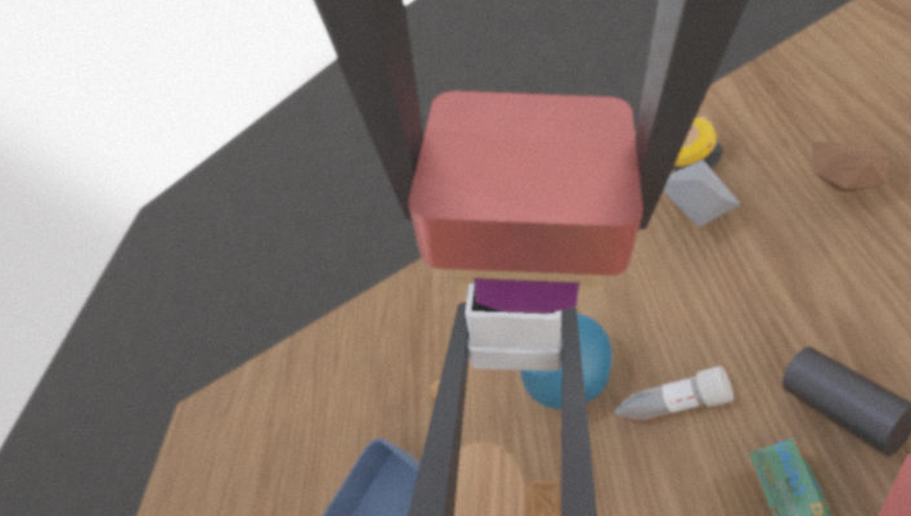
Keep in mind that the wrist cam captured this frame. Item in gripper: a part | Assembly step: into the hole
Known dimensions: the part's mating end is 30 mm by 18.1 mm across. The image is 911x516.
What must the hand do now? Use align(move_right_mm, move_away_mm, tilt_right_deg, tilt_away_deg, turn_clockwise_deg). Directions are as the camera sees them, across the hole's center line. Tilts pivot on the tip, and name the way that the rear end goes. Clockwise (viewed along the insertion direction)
align(-4.3, 17.4, -1, 1, 0)
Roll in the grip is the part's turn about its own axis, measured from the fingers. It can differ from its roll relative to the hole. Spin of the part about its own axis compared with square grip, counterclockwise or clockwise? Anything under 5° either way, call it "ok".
ok
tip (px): (527, 302)
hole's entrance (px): (514, 291)
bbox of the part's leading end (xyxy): [504, 290, 549, 314]
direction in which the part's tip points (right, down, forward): [-0.02, 0.64, 0.77]
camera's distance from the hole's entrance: 21.2 cm
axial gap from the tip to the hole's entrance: 19 mm
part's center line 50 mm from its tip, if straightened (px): (524, 195)
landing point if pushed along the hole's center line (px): (528, 332)
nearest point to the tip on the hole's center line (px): (512, 260)
